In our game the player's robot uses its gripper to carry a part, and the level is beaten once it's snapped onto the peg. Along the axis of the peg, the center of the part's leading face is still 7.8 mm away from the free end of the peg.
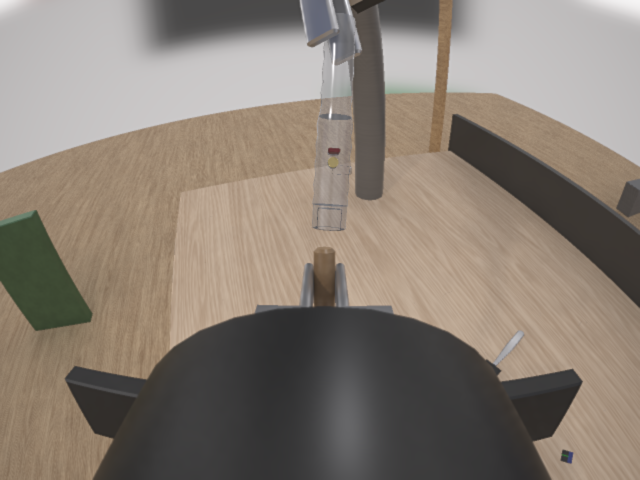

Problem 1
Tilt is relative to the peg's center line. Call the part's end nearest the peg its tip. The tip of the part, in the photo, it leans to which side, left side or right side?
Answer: left

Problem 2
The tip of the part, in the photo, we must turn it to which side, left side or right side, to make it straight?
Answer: right
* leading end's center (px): [328, 228]
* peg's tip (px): [324, 248]
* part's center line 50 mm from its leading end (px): [336, 91]
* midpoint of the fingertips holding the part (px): [335, 49]
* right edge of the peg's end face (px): [332, 248]
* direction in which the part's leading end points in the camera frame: [-0.06, 0.99, 0.16]
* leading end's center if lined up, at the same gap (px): [324, 227]
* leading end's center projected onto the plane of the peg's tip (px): [328, 249]
